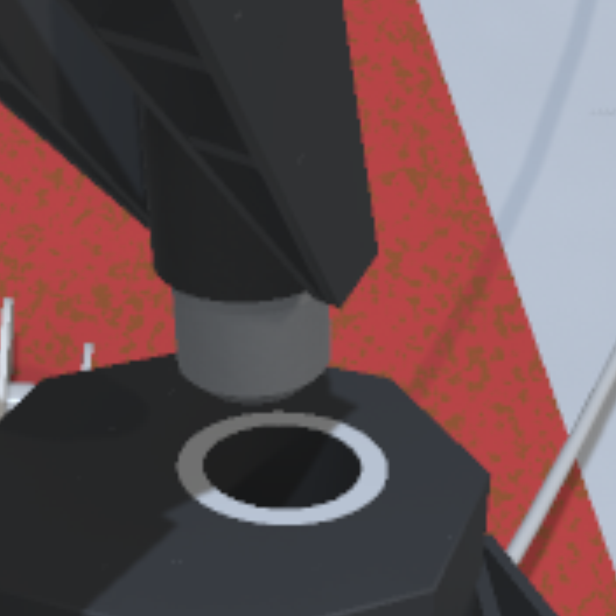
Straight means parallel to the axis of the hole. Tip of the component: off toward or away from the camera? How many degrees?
Away, 3°

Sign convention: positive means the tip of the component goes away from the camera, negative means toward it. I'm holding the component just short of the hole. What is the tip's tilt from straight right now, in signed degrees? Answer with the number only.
3

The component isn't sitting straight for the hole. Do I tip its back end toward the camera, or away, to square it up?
Away

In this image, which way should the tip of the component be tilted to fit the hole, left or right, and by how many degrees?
Left, 3 degrees

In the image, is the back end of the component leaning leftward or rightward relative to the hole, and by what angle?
Leftward, 3°

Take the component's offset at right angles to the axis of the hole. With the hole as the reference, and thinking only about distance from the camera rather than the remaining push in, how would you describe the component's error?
Further from the camera than the target

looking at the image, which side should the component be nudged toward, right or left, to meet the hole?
right

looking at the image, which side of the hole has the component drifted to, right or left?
left

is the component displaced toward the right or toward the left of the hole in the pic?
toward the left
